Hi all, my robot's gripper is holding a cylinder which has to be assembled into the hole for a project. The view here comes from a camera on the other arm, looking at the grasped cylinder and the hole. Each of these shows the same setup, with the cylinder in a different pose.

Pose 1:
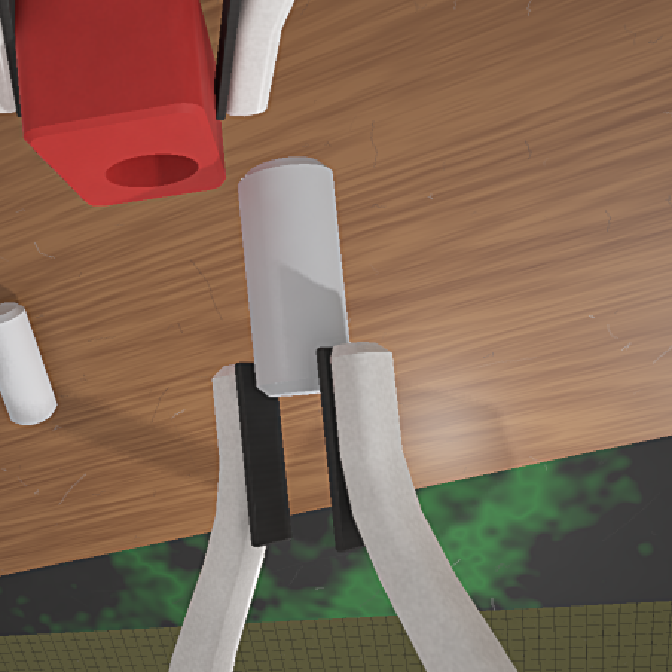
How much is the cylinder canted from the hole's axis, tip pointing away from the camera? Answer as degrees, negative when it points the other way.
0.0
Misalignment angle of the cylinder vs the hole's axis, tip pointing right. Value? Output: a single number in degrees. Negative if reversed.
0.0
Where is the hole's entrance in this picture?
(151, 171)

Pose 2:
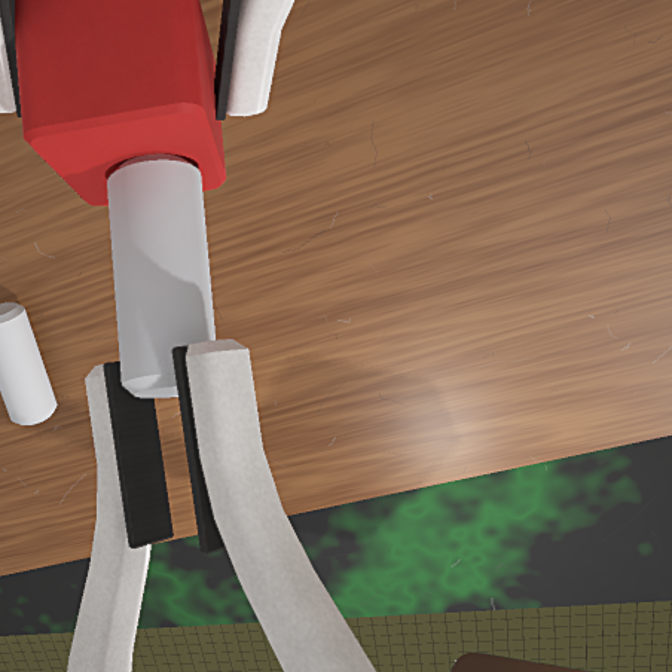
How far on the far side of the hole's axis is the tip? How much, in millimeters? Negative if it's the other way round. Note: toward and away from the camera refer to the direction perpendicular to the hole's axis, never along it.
-3
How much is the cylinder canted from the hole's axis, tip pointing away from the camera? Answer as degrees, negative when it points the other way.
4.2
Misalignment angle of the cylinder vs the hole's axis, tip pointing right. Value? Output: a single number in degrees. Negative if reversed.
0.5
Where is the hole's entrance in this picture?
(151, 171)

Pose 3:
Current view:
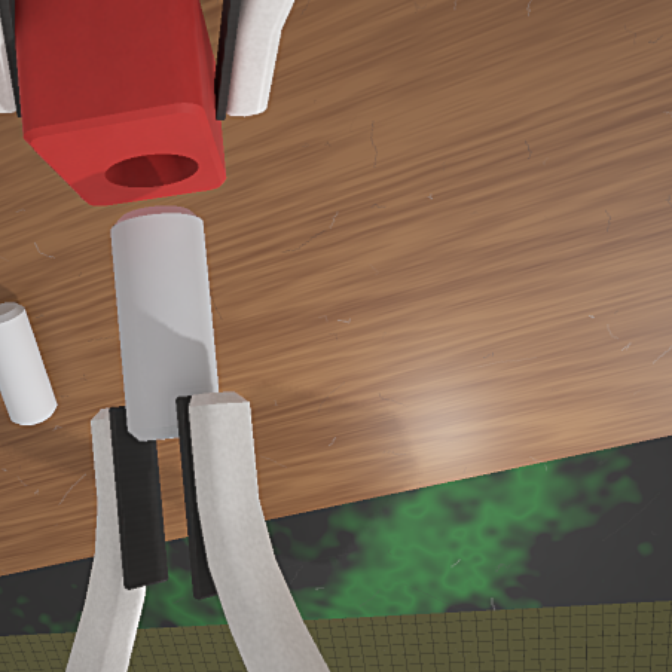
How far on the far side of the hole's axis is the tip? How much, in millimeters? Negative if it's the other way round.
0
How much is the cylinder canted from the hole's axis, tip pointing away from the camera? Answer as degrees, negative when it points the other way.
0.0
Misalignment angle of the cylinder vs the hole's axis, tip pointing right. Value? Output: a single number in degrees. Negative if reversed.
0.0
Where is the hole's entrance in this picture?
(151, 171)

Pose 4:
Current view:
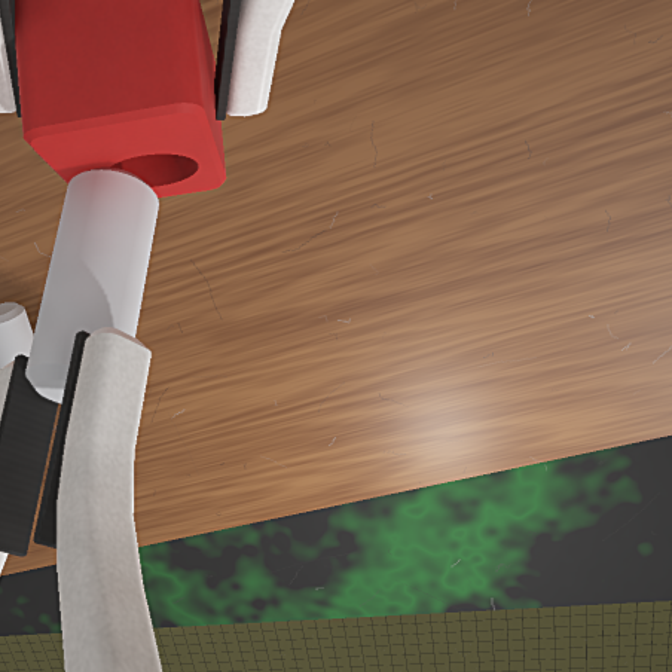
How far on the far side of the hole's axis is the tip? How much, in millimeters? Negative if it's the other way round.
0
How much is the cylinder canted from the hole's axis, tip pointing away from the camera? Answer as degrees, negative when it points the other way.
16.4
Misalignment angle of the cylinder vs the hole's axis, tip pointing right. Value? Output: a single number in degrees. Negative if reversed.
13.8
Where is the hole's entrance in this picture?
(151, 171)

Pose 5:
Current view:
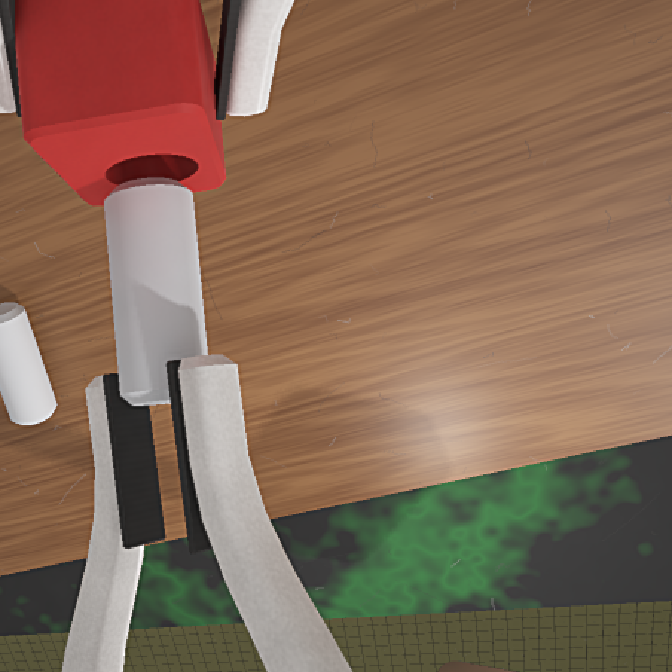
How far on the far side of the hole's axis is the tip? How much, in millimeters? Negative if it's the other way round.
5
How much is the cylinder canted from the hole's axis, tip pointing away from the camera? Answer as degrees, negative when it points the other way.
0.0
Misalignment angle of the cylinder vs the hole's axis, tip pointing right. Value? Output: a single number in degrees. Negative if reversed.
0.0
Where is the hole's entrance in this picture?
(151, 171)

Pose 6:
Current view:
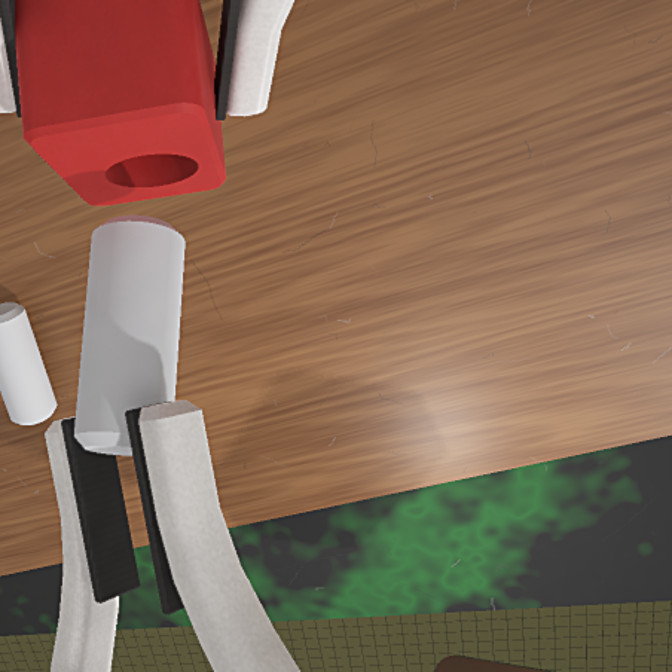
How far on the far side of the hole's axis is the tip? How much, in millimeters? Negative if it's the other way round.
-1
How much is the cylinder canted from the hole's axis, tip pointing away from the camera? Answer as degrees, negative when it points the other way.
7.7
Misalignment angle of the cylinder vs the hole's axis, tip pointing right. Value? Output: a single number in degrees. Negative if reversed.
8.9
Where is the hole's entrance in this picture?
(151, 171)

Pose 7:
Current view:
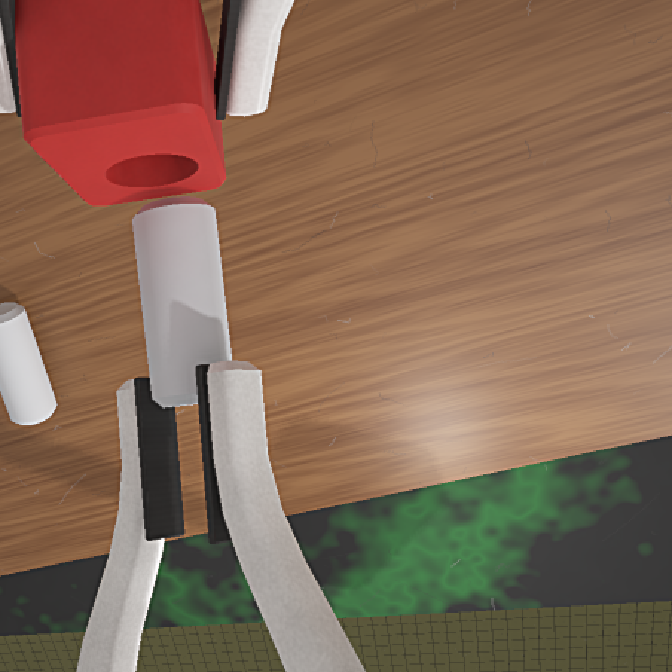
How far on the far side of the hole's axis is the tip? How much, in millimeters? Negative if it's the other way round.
16
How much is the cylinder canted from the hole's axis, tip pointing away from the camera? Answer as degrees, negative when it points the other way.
-1.8
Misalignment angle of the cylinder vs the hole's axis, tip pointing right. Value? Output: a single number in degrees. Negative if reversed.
-1.3
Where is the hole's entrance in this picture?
(151, 171)

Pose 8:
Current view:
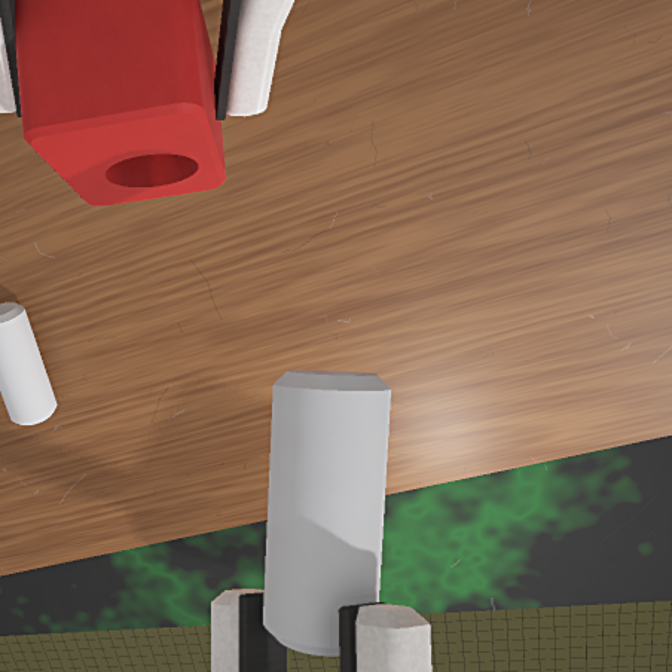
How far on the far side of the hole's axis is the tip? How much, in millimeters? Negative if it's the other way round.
-23
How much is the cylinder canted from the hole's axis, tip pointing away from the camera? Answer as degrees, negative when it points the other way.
-7.7
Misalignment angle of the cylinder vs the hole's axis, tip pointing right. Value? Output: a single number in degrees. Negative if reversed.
7.7
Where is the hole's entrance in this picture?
(151, 171)
